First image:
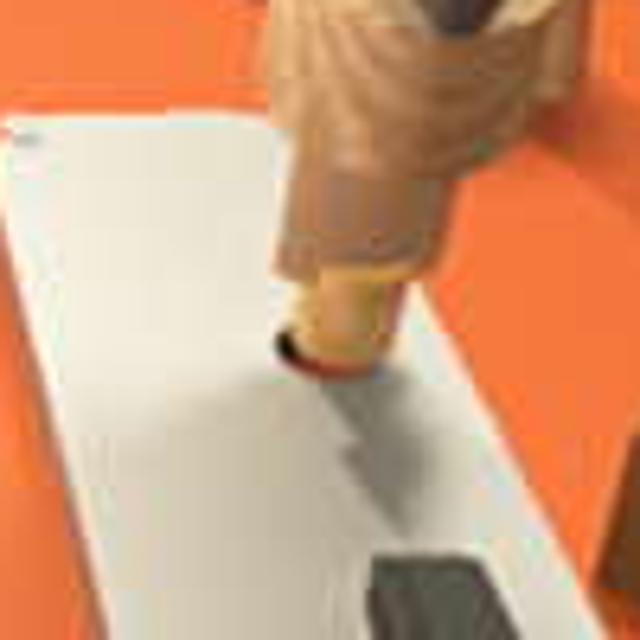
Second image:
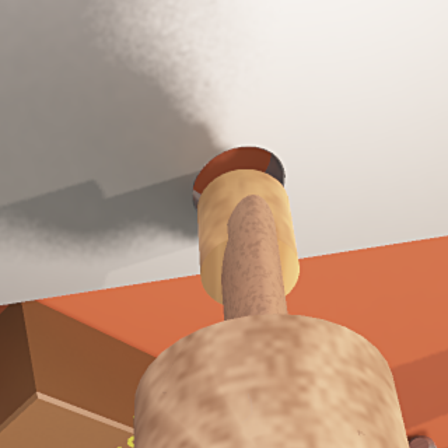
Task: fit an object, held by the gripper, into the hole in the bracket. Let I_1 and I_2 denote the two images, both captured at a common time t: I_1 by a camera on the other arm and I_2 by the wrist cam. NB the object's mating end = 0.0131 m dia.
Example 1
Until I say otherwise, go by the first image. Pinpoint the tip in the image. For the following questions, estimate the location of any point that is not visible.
(343, 332)
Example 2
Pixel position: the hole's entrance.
(328, 349)
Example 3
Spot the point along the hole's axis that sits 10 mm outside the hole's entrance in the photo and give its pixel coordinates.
(340, 278)
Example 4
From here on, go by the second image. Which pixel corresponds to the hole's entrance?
(238, 188)
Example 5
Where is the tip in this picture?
(242, 206)
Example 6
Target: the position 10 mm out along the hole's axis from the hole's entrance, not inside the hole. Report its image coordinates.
(258, 234)
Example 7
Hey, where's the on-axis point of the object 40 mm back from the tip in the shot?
(266, 429)
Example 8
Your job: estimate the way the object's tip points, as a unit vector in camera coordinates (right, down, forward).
[-0.04, -0.79, 0.61]
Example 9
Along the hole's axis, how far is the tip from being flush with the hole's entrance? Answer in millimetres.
2.2 mm
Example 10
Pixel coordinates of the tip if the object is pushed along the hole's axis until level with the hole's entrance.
(238, 196)
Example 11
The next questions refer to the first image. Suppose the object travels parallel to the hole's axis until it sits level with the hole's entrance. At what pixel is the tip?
(340, 348)
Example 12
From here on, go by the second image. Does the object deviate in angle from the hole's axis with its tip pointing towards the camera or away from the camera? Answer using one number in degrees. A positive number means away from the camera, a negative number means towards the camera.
6
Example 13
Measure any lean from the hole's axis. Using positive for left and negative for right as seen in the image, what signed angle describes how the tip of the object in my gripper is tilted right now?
-10°
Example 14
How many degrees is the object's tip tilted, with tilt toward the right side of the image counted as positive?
10°
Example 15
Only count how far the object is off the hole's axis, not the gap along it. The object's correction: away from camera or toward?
Toward the camera.
